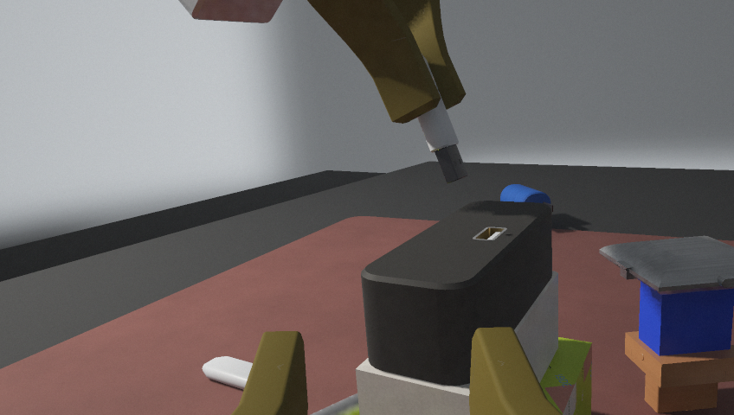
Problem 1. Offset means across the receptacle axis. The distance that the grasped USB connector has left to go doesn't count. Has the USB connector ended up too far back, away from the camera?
Yes

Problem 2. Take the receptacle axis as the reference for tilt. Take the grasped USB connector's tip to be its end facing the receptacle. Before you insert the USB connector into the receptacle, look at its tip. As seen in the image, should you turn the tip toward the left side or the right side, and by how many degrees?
The left side, 19 degrees

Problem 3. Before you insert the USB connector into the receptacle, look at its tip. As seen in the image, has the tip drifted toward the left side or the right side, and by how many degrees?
The right side, 19 degrees

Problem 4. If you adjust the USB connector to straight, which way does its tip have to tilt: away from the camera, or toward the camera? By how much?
Away from the camera, 9 degrees

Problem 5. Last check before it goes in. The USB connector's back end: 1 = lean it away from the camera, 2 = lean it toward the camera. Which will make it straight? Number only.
2

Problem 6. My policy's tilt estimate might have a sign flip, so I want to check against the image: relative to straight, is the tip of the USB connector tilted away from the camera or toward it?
The tip is tilted toward the camera.

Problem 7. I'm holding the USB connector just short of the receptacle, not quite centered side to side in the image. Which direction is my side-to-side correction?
Rightward.

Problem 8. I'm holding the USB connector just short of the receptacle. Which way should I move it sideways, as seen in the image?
Right.

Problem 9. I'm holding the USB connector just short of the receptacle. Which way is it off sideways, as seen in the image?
Left.
